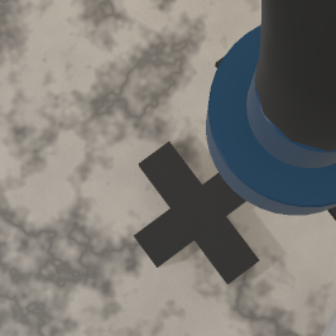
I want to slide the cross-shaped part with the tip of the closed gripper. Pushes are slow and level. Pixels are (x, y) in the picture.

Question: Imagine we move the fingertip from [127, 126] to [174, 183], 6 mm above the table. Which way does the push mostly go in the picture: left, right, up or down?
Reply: down

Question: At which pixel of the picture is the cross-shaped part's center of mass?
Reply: [198, 212]

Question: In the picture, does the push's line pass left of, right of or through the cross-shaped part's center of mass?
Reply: Through it

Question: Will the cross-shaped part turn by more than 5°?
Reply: No.
